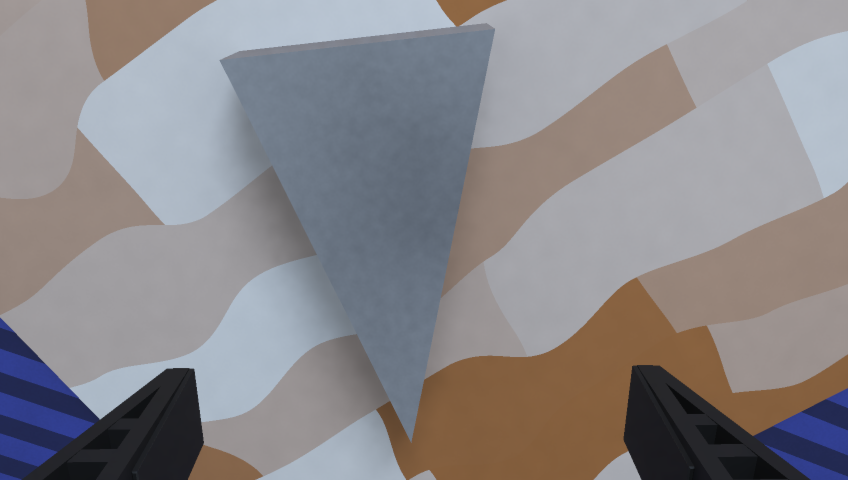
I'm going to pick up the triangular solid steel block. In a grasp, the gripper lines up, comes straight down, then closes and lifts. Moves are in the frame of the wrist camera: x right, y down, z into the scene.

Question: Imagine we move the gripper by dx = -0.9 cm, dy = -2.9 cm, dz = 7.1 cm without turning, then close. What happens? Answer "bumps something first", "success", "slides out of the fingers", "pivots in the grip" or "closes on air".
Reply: success

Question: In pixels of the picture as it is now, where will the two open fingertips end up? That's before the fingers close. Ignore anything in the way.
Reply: (249, 231) and (515, 230)

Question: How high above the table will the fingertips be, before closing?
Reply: 0.8 cm

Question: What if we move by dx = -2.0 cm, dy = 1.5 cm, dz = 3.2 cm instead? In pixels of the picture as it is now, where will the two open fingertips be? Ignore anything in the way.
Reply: (150, 441) and (487, 438)

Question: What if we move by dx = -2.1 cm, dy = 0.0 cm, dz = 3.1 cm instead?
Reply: (145, 369) and (482, 367)

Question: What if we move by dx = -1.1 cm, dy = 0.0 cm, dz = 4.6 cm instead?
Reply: (215, 359) and (522, 357)

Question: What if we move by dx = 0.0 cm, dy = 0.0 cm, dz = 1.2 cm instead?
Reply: (220, 390) and (608, 388)
